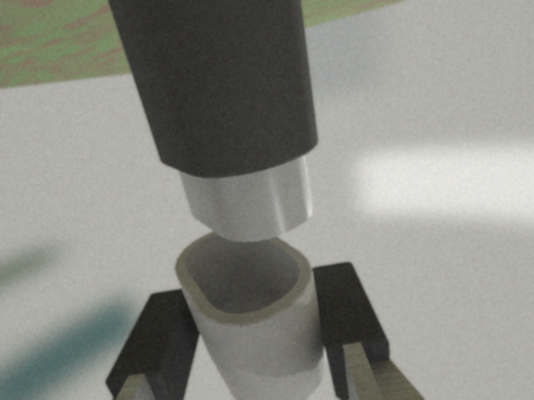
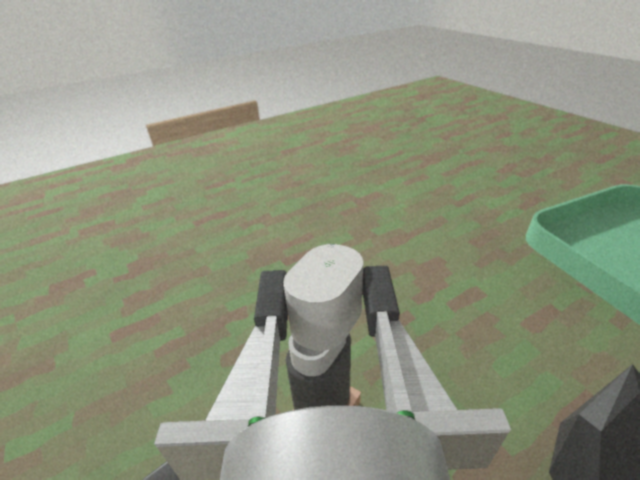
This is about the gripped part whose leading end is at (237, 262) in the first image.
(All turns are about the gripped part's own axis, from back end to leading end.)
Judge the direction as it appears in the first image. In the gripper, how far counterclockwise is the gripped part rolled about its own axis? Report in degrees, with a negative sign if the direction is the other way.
32

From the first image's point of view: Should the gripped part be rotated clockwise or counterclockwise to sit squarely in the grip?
Clockwise

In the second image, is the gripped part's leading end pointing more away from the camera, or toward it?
Away
